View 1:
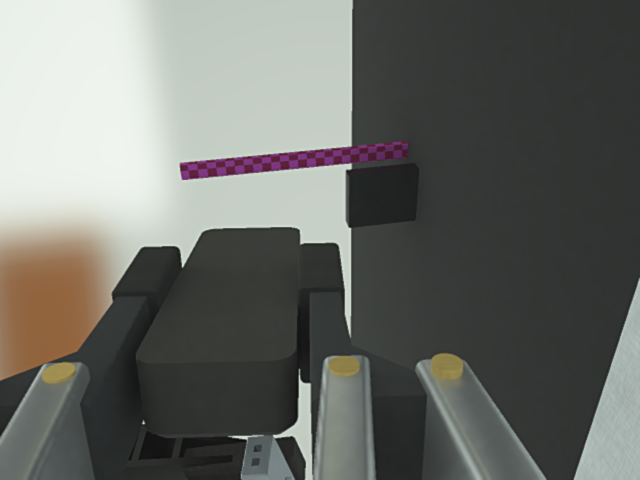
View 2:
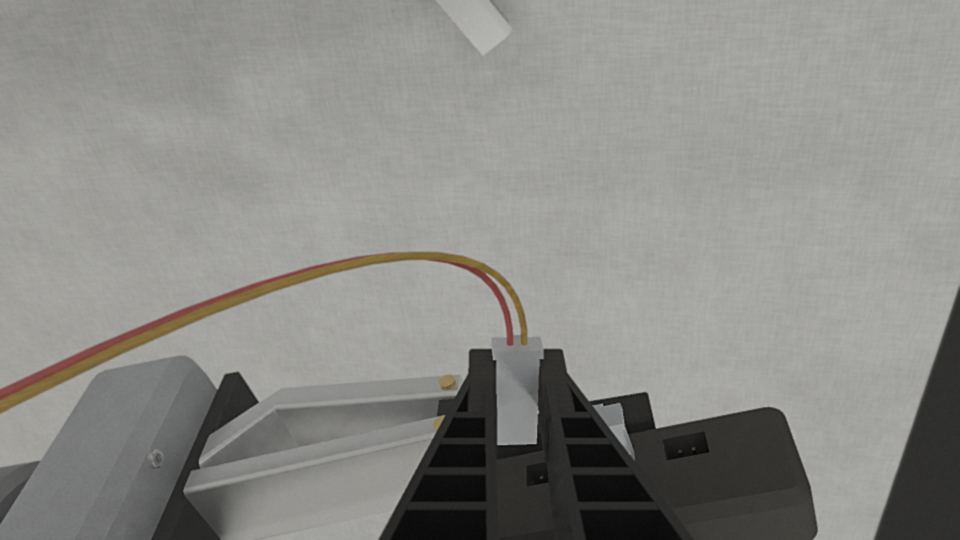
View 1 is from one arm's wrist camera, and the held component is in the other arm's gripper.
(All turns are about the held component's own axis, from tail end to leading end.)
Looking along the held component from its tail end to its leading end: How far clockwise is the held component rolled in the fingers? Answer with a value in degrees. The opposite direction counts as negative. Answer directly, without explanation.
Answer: -2
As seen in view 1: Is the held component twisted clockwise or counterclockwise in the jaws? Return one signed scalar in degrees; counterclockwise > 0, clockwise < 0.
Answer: -2
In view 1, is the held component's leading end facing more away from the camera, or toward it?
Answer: toward
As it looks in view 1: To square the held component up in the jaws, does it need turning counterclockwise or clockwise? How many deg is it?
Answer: counterclockwise, 2 degrees
